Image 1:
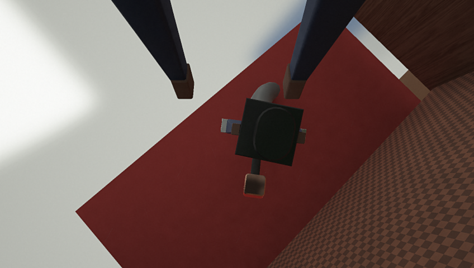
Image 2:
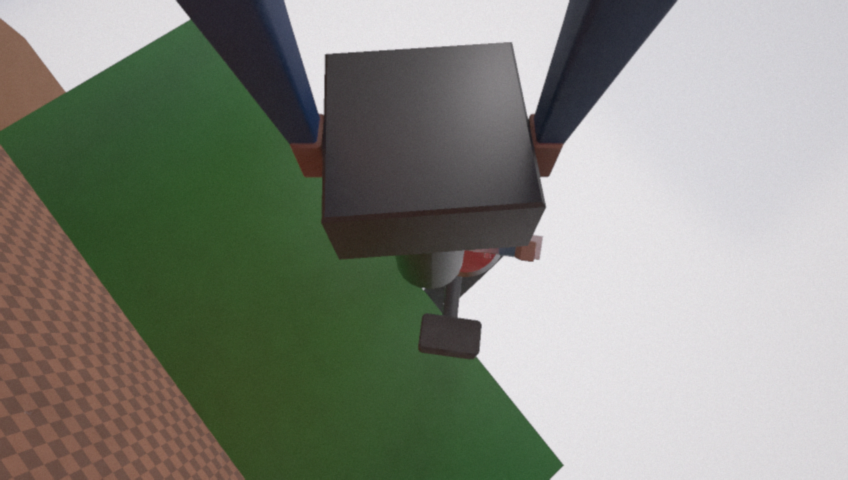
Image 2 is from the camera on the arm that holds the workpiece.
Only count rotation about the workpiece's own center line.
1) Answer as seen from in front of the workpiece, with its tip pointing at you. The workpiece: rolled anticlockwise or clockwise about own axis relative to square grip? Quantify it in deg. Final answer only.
4.3° clockwise
